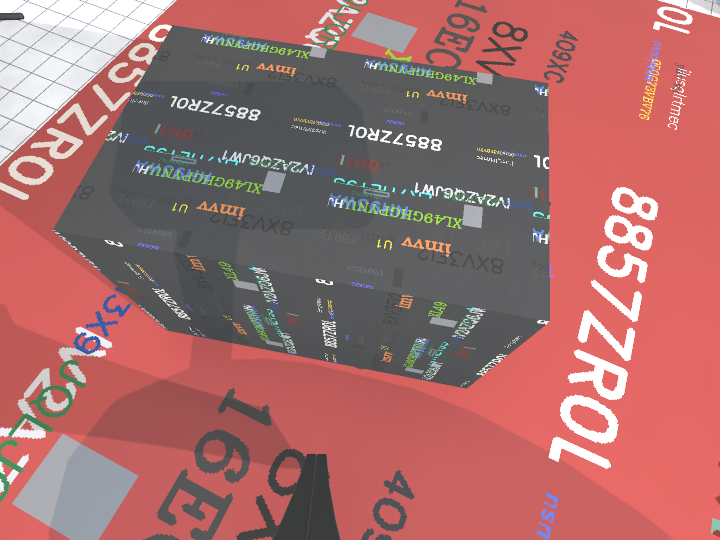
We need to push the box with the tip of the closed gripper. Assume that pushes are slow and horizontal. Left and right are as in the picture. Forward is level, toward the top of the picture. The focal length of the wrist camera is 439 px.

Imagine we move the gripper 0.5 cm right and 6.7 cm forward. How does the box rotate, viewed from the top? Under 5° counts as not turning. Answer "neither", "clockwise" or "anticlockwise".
neither

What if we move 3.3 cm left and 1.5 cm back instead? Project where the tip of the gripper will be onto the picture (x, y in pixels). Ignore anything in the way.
(217, 518)

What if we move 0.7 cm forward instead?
(317, 446)
